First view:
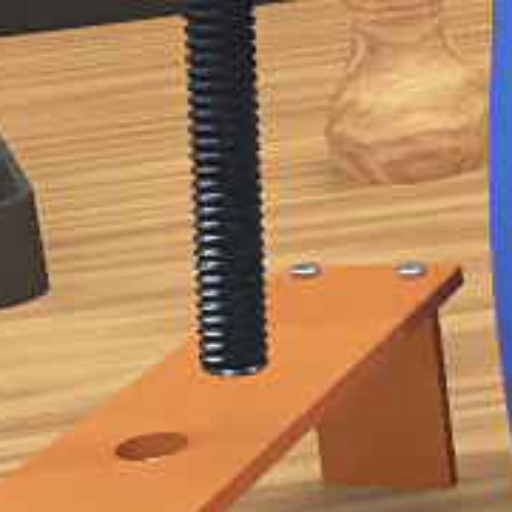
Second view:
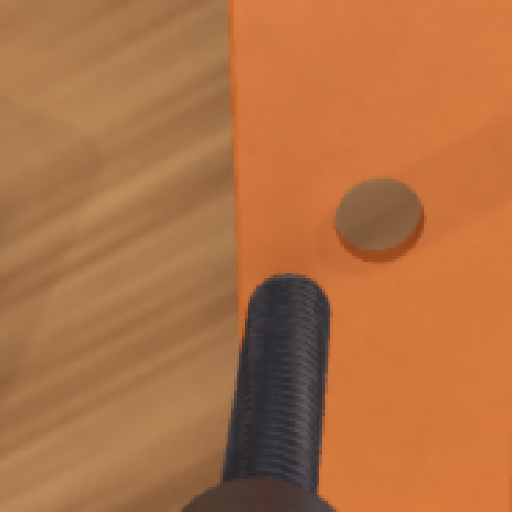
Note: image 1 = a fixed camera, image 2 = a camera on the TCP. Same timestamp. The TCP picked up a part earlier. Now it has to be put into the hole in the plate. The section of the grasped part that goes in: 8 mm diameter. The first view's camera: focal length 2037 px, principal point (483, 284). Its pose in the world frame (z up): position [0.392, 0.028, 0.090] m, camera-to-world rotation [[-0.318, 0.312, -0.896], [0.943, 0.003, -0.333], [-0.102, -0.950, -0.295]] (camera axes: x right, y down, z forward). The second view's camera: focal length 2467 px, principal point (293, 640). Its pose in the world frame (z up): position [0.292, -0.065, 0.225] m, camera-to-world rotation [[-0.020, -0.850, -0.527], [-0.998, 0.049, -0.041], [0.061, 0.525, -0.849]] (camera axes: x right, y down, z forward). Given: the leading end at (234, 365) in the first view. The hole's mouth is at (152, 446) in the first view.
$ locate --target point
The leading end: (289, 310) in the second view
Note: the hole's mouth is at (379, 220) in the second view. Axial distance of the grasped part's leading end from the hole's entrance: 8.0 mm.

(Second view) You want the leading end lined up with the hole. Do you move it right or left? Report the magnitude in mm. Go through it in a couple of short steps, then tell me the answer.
Leading end at (289, 310), hole at (379, 220)
Gap along the axis ≈ 8.0 mm
Pushed straight in, it lands at (284, 275)
Its miss has a component of 103.8 px left
Scale that way ≈ 10.56 px/mm
Offset = 103.8 / 10.56 = 9.8 mm
=> Right, 9.8 mm
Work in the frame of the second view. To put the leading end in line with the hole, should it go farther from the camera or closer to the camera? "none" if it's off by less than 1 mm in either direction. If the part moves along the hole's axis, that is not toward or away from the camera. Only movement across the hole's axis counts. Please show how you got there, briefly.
The second view: leading end at (289, 310), hole at (379, 220)
The first view: leading end at (234, 365), hole at (152, 446)
Let g be the gap along the axis, d the offset away from the second view's camera, and s the offset to the right in the second view
s ≈ -9.8 mm
In the second view it looks 5.9 mm out along the axis: 0.39 g + 0.92 d + 0.05 s = 5.9
In the first view it looks 7.4 mm out along the axis: 0.94 g + 0.32 d + 0.13 s = 7.4
Solving: g = 8.0 mm, d = 3.5 mm
=> Closer
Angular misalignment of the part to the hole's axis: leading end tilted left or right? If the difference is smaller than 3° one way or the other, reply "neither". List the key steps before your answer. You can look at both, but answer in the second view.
Leading end at (289, 310)
30 mm back along its center line: (272, 462)
If it were straight, that would be at (311, 460)
The difference has a component of 38.5 px left
At about 12.16 px/mm, that's 38.5 / 12.16 = 3.2 mm
Its rear end leans asin(3.2 / 30) = 6° that way, so its leading end points right
=> Right
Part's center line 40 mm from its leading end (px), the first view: (219, 16)
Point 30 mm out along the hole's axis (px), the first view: (111, 191)
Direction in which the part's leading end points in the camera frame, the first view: [0.00, 0.95, 0.32]
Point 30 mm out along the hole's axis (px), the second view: (411, 356)
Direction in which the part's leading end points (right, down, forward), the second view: [0.05, -0.53, 0.85]
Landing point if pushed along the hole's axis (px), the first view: (243, 431)
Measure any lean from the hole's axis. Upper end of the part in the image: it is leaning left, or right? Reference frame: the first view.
right
